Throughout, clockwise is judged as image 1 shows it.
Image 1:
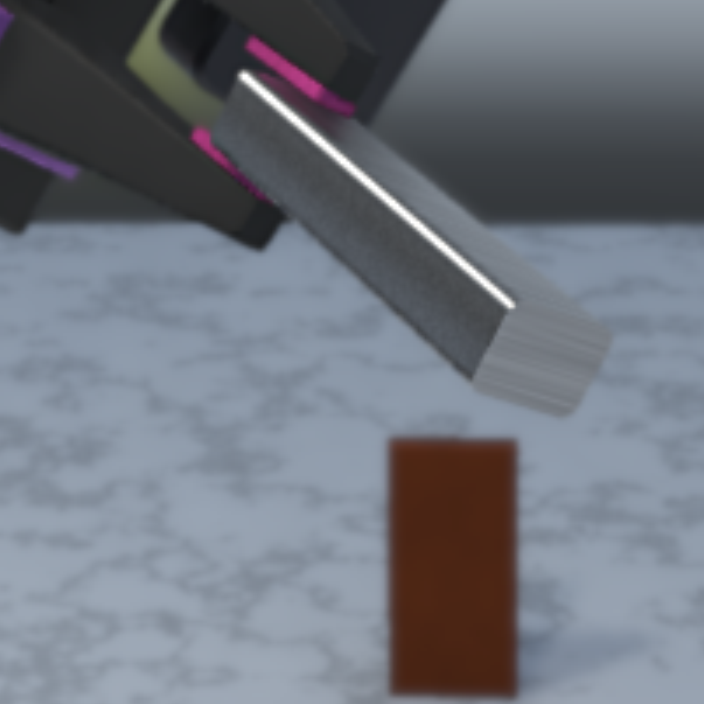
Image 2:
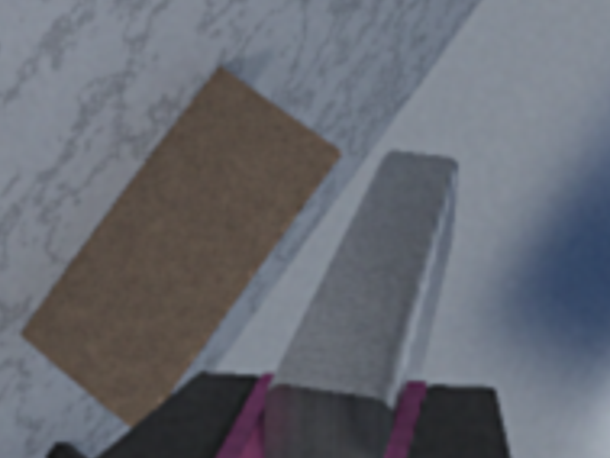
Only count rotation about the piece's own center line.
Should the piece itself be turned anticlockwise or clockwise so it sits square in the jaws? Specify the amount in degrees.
clockwise, 7°
